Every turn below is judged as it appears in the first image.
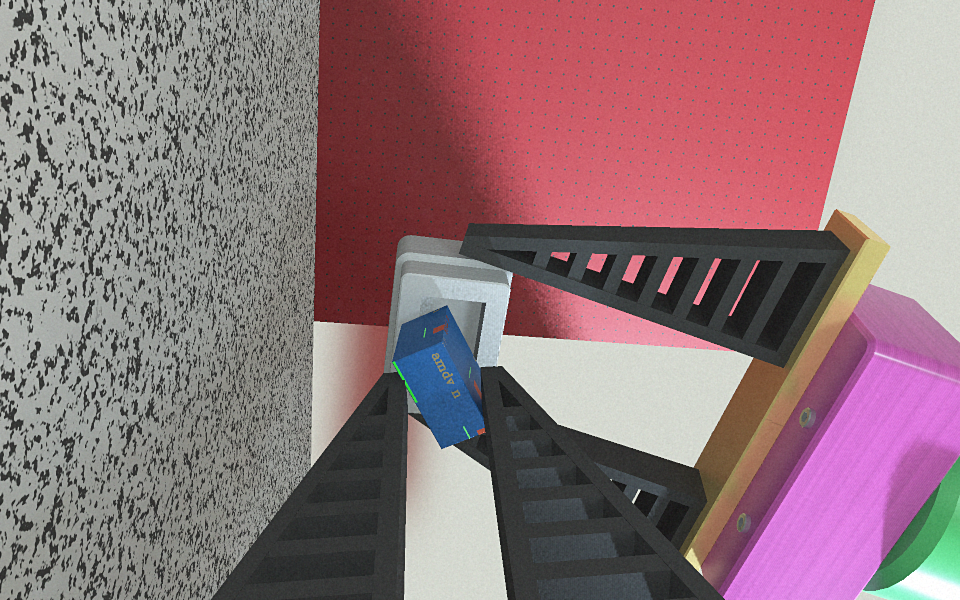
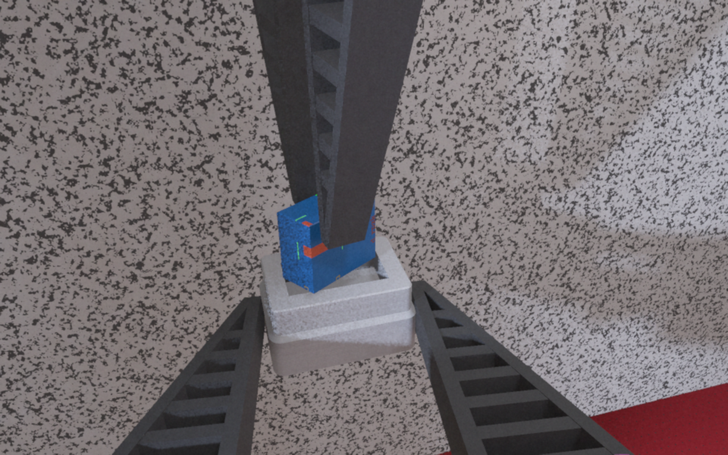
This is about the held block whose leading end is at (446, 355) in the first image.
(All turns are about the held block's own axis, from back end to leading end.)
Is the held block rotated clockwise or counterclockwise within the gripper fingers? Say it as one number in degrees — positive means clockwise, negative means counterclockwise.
-23.2
